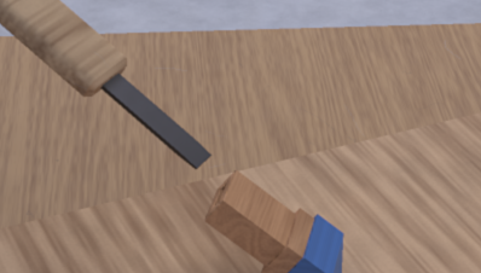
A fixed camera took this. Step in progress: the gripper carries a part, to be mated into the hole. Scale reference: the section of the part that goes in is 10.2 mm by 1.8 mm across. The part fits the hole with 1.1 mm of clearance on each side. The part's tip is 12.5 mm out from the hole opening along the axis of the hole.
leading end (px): [204, 162]
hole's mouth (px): [219, 194]
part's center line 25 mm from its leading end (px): [150, 116]
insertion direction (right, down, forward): [0.78, 0.61, 0.17]
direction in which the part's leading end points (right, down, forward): [0.76, 0.64, -0.10]
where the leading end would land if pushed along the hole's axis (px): [232, 183]
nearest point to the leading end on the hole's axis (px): [191, 173]

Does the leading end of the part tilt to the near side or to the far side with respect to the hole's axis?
near side

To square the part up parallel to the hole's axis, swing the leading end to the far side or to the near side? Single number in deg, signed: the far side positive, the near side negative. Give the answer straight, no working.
15

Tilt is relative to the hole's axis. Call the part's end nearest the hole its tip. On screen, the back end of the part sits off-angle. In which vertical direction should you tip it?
Down

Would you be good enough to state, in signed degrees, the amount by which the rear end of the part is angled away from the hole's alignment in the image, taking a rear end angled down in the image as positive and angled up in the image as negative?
-4°

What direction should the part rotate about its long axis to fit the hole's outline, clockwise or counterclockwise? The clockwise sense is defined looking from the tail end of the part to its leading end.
counterclockwise

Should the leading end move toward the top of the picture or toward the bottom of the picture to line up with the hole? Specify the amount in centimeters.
0.6 cm down

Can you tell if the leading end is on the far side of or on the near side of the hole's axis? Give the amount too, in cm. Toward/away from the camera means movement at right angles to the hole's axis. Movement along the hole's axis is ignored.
Hard to tell from this view: probably between 0.9 cm to the near side and 0.1 cm to the far side. A closer look or another angle would help.
